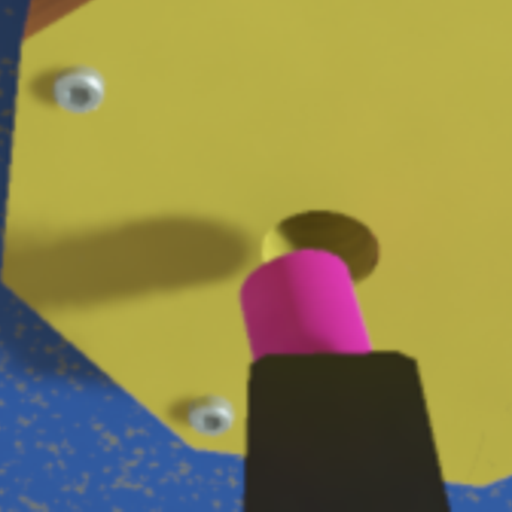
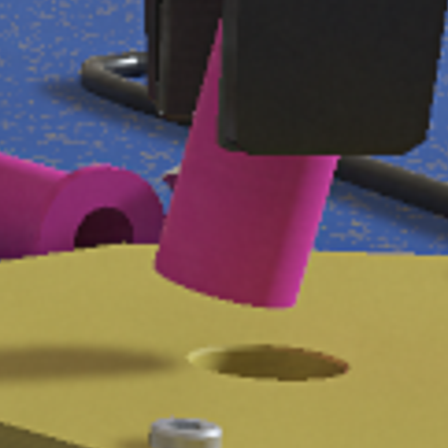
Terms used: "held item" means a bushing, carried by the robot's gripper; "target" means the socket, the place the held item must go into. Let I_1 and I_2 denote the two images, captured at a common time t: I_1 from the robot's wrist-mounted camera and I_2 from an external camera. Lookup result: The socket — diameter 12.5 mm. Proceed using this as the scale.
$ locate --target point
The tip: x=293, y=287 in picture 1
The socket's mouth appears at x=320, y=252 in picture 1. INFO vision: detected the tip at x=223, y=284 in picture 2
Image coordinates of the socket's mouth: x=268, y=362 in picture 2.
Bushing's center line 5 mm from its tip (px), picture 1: x=306, y=334
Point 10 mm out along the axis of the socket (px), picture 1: x=328, y=338
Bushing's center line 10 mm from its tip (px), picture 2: x=255, y=173
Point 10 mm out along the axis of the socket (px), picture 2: x=274, y=246
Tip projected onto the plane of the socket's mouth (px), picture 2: x=220, y=354
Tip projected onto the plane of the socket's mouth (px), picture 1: x=290, y=235

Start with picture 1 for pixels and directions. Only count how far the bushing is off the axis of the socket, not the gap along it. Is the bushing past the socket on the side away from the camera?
No

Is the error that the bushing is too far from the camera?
No

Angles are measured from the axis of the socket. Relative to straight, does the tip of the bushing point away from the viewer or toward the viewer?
toward

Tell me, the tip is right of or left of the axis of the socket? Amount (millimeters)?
Left, 3.3 mm

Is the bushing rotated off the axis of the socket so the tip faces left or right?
Left

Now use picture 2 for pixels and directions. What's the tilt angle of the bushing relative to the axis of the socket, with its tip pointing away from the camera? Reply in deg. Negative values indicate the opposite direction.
+1

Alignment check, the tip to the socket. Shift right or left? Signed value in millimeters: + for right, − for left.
+3.9

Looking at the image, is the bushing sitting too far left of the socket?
Yes
